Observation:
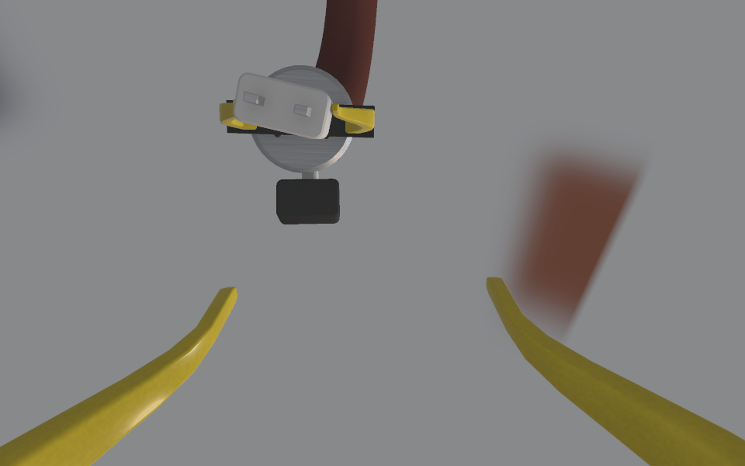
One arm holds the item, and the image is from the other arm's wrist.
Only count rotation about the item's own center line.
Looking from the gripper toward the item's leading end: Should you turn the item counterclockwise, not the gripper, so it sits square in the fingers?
no
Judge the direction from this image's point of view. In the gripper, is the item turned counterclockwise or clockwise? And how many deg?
clockwise, 11°
